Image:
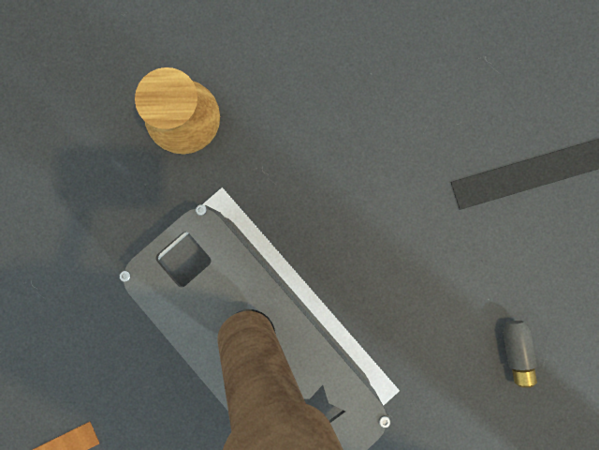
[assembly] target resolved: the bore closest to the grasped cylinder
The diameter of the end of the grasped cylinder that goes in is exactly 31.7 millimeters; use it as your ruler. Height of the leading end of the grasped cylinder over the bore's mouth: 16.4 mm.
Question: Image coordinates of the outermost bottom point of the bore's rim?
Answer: (249, 362)

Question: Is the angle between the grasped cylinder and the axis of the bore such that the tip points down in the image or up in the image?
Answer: up

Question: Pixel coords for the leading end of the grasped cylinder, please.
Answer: (245, 335)

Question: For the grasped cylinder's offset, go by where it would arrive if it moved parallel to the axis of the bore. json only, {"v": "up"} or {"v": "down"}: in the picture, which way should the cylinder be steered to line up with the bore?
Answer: {"v": "down"}

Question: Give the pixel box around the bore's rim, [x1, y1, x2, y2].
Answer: [222, 309, 275, 362]

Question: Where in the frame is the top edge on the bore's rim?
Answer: (249, 309)

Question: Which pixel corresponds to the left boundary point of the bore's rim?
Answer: (222, 336)

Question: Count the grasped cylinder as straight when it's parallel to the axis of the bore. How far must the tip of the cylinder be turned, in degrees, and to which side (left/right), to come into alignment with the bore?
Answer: 15 degrees, right

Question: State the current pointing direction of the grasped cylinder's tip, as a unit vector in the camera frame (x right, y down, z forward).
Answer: [-0.26, -0.22, 0.94]

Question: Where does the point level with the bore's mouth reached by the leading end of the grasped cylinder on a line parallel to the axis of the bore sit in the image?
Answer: (248, 330)
